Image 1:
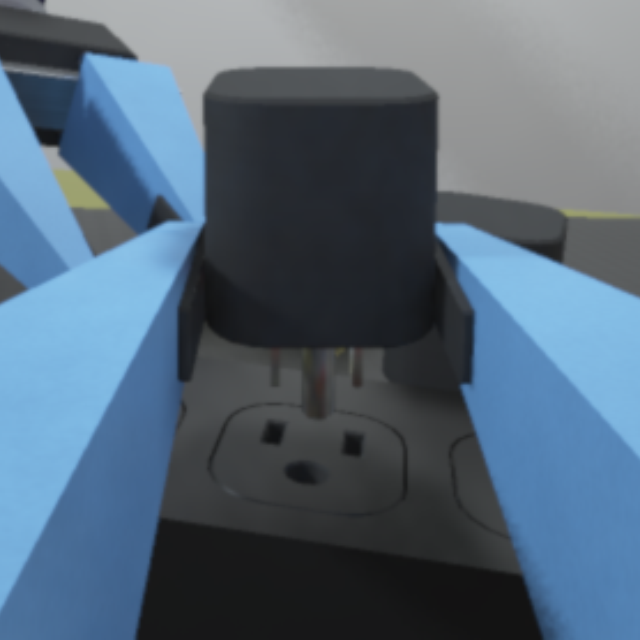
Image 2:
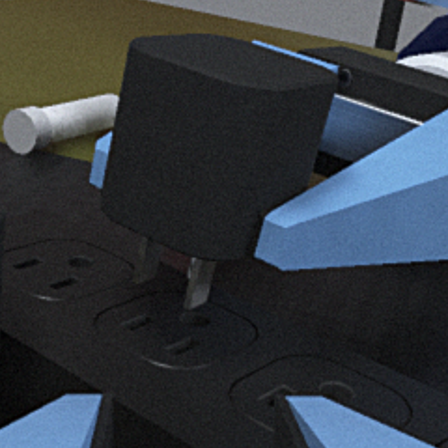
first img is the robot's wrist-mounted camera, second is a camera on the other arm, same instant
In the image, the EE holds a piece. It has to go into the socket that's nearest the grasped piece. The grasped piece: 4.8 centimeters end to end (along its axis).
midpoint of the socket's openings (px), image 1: [310, 453]
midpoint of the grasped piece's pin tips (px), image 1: [316, 394]
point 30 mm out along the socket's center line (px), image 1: [327, 262]
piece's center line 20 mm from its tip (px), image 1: [317, 267]
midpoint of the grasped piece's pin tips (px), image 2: [182, 286]
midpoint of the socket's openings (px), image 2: [177, 326]
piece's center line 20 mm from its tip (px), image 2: [203, 197]
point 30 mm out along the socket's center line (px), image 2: [195, 192]
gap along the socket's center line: 9.4 mm
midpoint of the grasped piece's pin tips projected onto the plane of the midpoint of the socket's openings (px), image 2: [177, 326]
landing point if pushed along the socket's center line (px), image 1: [311, 453]
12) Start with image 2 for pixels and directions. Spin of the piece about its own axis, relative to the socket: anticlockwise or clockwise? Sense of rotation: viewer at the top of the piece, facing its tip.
anticlockwise
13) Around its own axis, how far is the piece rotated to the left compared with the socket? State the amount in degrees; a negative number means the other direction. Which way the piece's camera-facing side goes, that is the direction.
-7
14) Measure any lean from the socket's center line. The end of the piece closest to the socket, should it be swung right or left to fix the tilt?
It should be swung right.
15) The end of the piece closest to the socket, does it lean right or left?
It leans left.
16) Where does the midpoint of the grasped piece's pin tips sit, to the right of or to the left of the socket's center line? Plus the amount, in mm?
0.0 mm
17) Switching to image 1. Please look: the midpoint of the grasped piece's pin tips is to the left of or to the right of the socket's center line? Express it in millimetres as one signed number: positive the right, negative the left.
0.1
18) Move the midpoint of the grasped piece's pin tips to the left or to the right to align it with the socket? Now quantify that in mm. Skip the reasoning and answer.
left, 0.1 mm
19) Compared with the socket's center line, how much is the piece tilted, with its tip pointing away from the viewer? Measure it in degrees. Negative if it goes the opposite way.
3
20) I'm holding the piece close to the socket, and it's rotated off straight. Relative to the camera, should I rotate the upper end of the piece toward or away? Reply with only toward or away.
away
